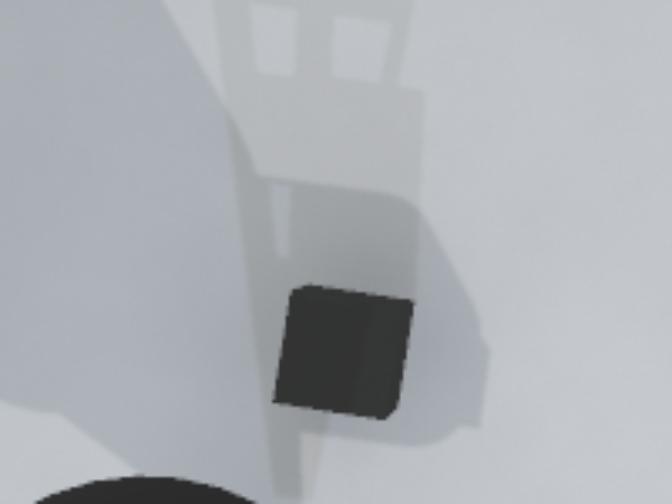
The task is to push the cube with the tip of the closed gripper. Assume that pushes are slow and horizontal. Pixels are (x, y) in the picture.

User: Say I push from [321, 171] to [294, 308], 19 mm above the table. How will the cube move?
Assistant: It slides, and turns counterclockwise by about 25° (seen from above).
